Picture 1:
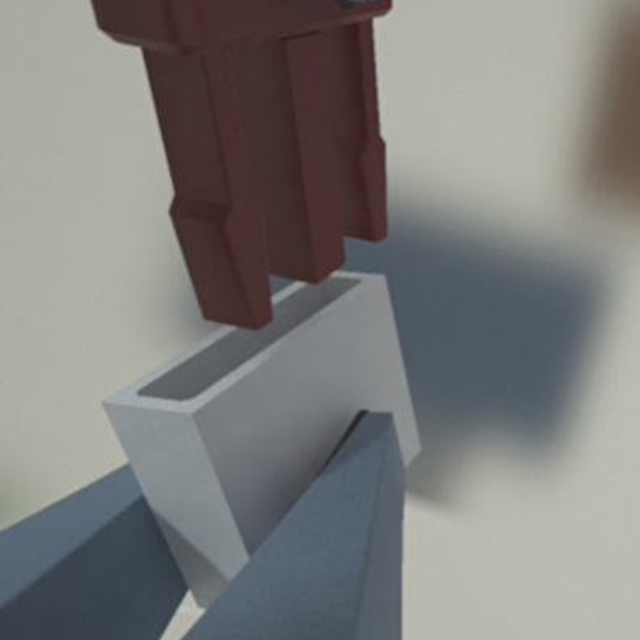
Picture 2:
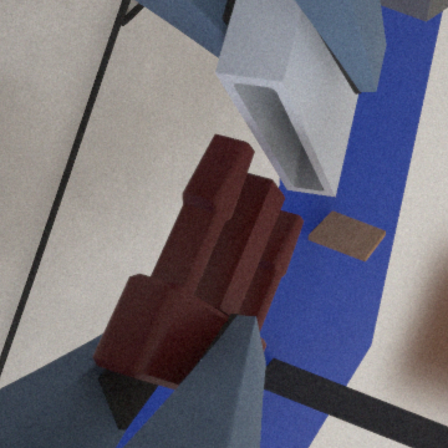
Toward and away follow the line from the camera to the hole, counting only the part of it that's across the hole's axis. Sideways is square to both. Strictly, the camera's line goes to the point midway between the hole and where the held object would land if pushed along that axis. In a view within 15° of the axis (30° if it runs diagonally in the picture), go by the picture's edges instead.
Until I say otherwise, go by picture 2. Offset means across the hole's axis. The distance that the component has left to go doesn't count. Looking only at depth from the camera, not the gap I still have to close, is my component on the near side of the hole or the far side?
It's on the far side.
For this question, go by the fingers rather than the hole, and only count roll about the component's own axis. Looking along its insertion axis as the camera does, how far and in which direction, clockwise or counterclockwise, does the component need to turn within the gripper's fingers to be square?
It needs to turn 3° clockwise in the fingers.
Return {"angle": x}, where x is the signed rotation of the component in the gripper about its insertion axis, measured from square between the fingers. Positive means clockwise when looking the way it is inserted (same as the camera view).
{"angle": -3}
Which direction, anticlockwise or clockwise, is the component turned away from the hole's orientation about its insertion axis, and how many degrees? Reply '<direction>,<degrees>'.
anticlockwise,3
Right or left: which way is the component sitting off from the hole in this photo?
left
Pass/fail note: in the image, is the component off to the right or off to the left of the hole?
Off to the left
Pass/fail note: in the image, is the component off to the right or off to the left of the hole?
Off to the left
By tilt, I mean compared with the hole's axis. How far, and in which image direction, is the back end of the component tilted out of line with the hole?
8° to the left
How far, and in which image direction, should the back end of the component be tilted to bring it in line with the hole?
8° to the right
